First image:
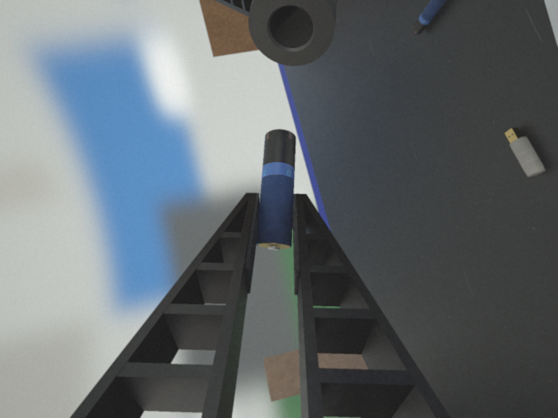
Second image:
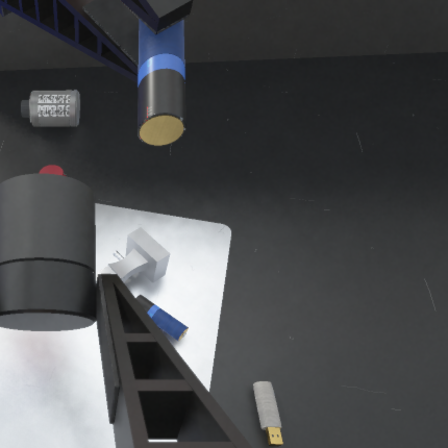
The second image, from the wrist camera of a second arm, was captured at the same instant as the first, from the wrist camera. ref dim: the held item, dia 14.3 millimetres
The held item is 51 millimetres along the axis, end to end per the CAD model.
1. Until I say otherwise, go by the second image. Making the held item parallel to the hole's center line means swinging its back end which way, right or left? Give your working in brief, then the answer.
Tip at (161, 131)
30 mm back along its center line: (161, 52)
If it were straight, that would be at (157, 46)
The difference has a component of 4.7 px right
At about 3.22 px/mm, that's 4.7 / 3.22 = 1.5 mm
Its back end leans asin(1.5 / 30) = 3° that way, so its tip points left
Final answer: Left

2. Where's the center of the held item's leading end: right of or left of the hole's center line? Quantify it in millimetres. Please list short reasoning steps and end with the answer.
Tip at (161, 131), hole at (43, 200)
Gap along the axis ≈ 21.2 mm
Pushed straight in, it lands at (164, 195)
Its miss has a component of 120.9 px right
Scale that way ≈ 3.4 px/mm
Offset = 120.9 / 3.4 = 35.6 mm
Final answer: Right, 35.6 mm

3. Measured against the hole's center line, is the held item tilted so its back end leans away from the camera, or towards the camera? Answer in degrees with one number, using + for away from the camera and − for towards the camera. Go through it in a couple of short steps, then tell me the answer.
Tip at (161, 131)
30 mm back along its center line: (161, 52)
If it were straight, that would be at (157, 46)
The difference has a component of 6.0 px away from the camera
At about 2.6 px/mm, that's 6.0 / 2.6 = 2.3 mm
Its back end leans asin(2.3 / 30) = 4° that way, so its tip points towards the camera
Final answer: 4

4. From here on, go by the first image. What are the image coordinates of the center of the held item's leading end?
(280, 137)

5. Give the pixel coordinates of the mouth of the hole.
(290, 30)

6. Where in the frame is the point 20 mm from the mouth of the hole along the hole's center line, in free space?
(284, 72)

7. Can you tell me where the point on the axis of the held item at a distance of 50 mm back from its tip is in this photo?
(274, 246)

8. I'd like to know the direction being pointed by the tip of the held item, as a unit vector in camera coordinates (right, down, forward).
[0.05, -0.95, 0.29]

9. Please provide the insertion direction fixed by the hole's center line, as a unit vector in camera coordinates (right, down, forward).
[0.13, -0.93, 0.34]

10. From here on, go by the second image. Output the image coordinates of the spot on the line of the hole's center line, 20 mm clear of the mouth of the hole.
(44, 141)

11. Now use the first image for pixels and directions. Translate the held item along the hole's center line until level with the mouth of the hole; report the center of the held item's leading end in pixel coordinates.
(286, 100)
